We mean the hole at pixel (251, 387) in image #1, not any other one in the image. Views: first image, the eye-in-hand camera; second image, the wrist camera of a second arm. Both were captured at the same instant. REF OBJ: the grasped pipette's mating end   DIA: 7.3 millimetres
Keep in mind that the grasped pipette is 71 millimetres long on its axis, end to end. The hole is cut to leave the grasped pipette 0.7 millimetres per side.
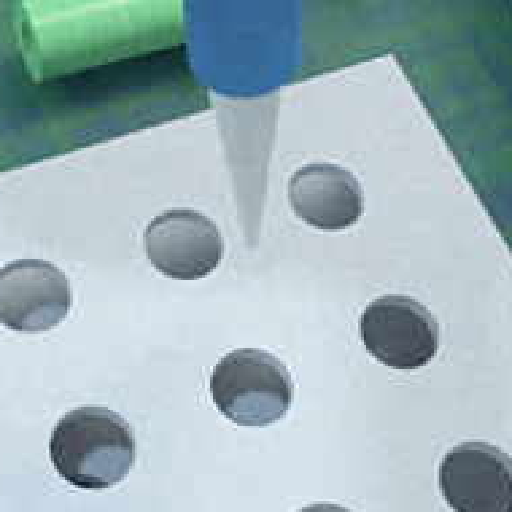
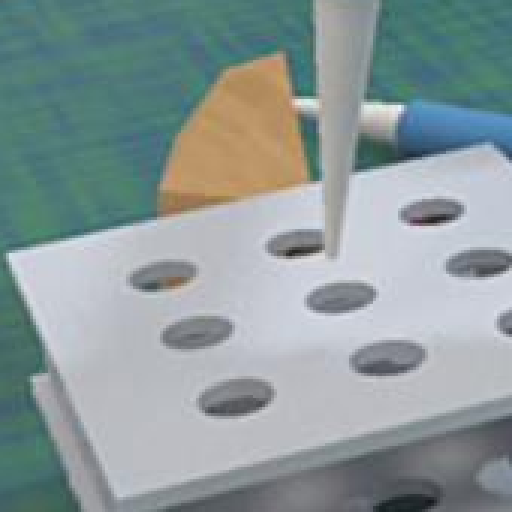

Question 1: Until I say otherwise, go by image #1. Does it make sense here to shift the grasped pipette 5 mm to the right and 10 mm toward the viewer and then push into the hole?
No. Swing the grasped pipette's rear end 9.4° to the right and 3.2° away from the viewer, pivoting on its tip. Then make that move, and guide it straight in.
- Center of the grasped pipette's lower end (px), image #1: [251, 242]
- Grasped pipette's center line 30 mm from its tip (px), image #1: [245, 72]
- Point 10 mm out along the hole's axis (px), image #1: [267, 343]
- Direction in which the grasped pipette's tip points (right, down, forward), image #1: [0.04, 0.63, 0.78]
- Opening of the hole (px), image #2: [341, 297]
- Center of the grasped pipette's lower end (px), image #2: [331, 257]
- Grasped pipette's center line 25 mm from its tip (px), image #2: [344, 44]
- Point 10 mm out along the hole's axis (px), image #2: [330, 219]
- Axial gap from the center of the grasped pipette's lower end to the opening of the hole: 10 mm
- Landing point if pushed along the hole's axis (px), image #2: [342, 339]
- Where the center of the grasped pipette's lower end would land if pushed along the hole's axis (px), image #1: [236, 290]
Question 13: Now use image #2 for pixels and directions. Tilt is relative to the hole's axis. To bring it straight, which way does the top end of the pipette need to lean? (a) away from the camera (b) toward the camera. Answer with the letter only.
a
